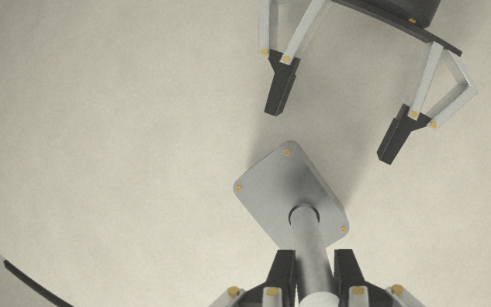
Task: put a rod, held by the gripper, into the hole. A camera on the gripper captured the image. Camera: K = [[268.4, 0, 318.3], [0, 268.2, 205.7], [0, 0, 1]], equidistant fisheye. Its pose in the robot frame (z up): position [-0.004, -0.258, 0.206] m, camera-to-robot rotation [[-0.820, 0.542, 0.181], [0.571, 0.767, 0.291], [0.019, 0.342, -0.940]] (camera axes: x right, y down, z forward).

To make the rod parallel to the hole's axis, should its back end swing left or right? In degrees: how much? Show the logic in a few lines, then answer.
Tip at (303, 218)
50 mm back along its center line: (311, 264)
If it were straight, that would be at (300, 257)
The difference has a component of 12.2 px right
At about 2.0 px/mm, that's 12.2 / 2.0 = 6.1 mm
Its back end leans asin(6.1 / 50) = 7° that way, so its tip points left
Answer: Left, 7°
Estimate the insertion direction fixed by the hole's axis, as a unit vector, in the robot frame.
[0.00, 0.00, -1.00]
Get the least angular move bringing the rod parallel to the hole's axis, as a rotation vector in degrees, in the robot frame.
[8, 2, 0]
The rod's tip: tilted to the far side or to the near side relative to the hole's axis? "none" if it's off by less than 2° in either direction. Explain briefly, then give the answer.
If it were straight, the rod would be seen about 23° from end-on
It's seen about 28° from end-on
Its back end leans 28 - 23 = 5° to the far side, so its tip points to the near side
Answer: Near side
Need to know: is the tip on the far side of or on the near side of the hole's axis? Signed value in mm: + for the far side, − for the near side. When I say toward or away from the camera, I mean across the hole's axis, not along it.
-3.1
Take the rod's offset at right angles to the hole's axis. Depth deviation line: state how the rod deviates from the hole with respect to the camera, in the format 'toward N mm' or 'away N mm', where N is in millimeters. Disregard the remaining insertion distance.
toward 3.1 mm
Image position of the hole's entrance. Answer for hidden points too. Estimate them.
(304, 218)
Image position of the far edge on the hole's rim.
(302, 232)
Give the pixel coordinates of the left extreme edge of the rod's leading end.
(290, 218)
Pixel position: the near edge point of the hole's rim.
(305, 203)
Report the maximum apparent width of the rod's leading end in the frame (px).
26 px
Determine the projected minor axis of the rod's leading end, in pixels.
23 px
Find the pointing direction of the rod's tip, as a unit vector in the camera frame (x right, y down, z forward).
[-0.13, -0.43, 0.89]
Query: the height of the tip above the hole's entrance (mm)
7.6 mm
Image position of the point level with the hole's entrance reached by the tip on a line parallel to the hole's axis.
(304, 214)
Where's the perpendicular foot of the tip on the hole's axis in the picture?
(303, 222)
